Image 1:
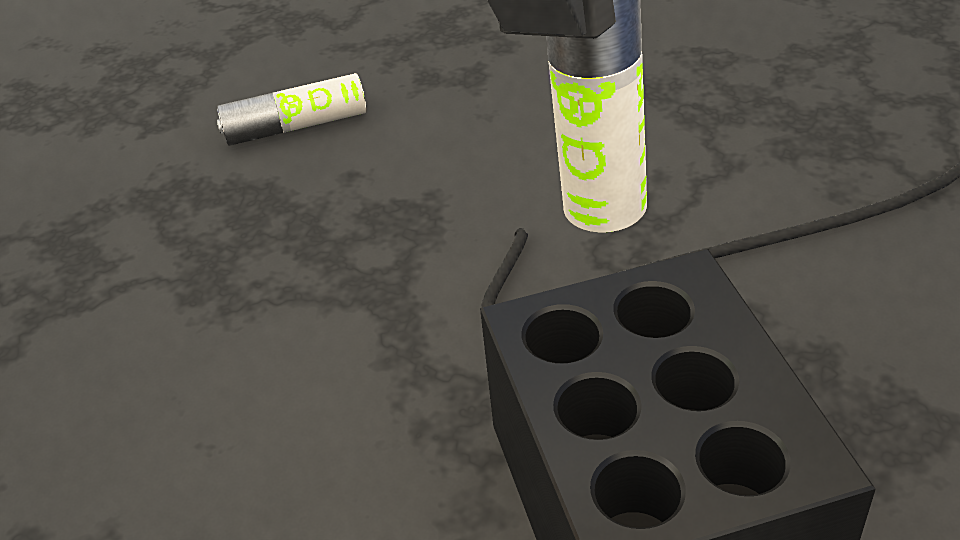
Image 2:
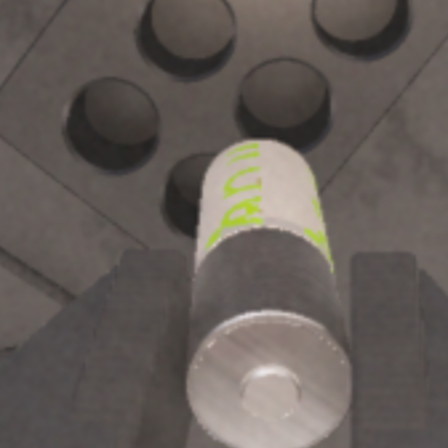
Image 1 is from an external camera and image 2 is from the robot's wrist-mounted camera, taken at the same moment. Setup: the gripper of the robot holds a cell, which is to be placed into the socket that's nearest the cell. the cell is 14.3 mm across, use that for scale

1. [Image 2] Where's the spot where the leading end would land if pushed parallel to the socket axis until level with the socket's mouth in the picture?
[262, 111]

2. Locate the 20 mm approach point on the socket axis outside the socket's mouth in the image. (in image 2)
[286, 135]

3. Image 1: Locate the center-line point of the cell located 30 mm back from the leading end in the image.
[594, 54]

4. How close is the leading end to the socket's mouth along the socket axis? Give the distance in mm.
48.7 mm

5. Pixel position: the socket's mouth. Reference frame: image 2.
[284, 108]

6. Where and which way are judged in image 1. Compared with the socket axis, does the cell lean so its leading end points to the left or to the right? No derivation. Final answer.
Right

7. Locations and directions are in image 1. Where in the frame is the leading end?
[605, 207]

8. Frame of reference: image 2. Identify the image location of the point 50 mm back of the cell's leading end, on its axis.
[270, 388]

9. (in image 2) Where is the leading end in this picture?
[259, 192]

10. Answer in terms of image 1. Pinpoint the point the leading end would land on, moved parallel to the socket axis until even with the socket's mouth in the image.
[604, 391]

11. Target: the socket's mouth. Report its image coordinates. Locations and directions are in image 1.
[597, 404]

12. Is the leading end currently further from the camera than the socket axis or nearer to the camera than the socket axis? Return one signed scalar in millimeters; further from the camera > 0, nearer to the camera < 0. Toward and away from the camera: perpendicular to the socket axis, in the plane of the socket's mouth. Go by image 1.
3.6

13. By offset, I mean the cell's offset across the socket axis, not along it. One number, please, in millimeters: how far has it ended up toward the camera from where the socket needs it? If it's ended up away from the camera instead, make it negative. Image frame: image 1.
-3.6 mm

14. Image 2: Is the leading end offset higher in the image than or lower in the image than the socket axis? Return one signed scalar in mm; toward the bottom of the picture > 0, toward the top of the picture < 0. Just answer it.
0.5

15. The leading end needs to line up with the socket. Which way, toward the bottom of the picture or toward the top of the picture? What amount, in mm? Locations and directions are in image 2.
Up, 0.5 mm
